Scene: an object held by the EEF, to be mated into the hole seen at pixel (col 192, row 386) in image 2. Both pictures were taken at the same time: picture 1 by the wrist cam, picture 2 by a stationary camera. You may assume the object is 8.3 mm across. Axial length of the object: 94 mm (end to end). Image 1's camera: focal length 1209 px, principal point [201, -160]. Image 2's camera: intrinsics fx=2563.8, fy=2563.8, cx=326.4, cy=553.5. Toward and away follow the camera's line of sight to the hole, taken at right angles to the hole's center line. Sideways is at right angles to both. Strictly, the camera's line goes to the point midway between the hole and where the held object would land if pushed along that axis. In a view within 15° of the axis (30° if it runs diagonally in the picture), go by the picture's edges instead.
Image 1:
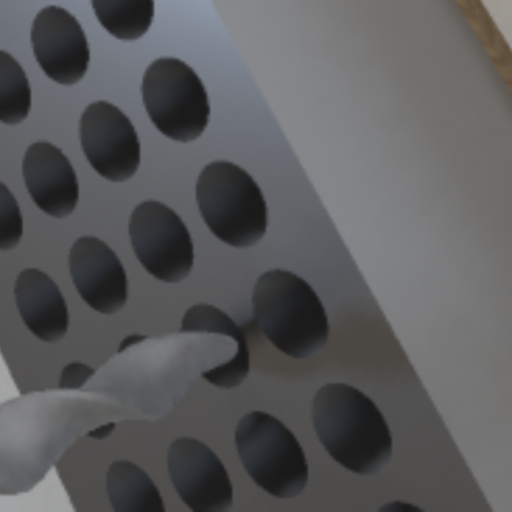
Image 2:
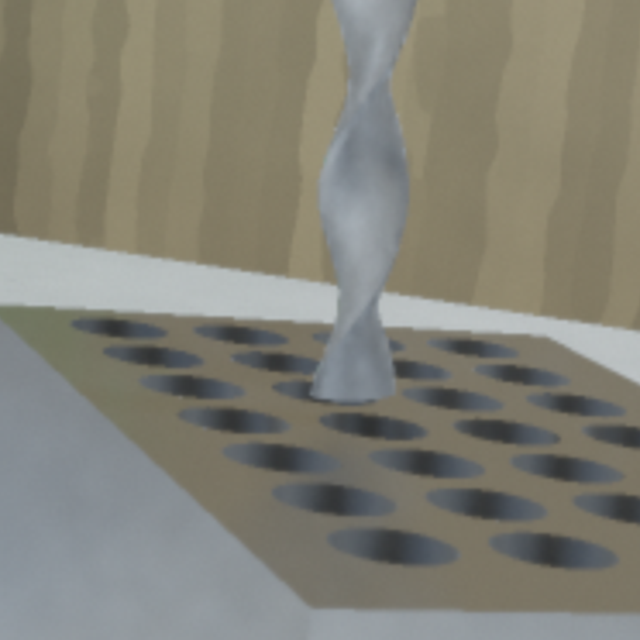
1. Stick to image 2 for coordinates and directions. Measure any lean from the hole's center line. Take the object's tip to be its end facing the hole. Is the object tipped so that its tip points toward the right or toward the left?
Its tip points toward the right.
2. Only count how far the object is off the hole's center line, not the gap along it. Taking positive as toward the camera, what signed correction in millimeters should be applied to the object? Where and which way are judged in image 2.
-9.4 mm
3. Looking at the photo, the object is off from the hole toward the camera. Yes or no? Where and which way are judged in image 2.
Yes
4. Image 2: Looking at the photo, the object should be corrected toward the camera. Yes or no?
No
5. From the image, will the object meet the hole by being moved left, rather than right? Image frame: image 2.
Yes
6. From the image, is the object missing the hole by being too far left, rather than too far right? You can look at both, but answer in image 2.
No
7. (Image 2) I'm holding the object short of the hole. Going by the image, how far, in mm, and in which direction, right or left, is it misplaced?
15.2 mm, right
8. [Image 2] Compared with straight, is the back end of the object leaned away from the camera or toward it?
Toward the camera
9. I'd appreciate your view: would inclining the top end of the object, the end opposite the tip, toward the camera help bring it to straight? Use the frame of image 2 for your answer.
No
